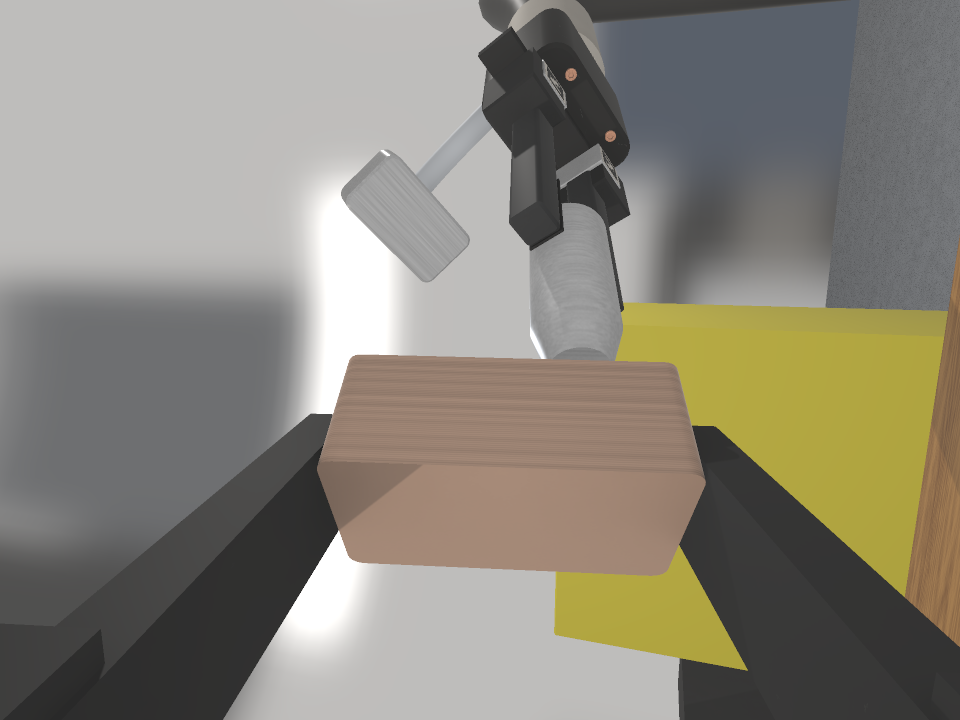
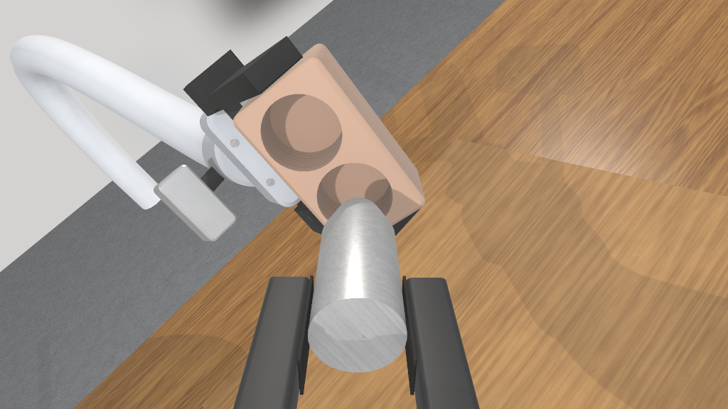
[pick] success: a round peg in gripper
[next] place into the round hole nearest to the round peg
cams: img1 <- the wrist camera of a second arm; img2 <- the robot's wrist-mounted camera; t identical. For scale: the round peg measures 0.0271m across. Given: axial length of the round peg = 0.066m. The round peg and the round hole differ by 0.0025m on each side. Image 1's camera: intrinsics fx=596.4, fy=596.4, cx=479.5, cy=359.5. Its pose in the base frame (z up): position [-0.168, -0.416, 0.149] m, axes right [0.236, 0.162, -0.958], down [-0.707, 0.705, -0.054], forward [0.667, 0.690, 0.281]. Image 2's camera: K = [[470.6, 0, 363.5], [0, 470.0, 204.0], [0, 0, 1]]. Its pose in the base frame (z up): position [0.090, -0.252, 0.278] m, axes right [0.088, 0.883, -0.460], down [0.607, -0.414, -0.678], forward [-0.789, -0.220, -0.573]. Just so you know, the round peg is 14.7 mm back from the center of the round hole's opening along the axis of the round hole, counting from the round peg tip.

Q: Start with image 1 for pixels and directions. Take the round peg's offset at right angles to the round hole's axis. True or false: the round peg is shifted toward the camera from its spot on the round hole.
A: False
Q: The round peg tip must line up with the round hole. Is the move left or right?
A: Left
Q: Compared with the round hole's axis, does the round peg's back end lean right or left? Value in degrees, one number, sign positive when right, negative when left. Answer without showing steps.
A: 0
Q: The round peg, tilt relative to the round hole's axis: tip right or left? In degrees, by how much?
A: 0 deg
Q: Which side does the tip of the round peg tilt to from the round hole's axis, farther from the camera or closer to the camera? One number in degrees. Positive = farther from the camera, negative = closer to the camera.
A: 0
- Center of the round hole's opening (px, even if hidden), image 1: (576, 409)
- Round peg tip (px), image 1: (579, 370)
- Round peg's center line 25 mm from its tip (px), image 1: (574, 312)
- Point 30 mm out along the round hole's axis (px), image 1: (570, 331)
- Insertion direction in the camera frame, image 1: [-0.06, 0.70, -0.71]
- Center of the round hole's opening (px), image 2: (354, 197)
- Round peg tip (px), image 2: (358, 217)
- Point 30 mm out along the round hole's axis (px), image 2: (353, 235)
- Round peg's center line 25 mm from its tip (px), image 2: (358, 252)
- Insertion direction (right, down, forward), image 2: [0.00, -0.47, 0.88]
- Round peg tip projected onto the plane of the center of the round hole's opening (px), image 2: (358, 200)
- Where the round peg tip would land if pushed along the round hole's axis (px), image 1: (583, 411)
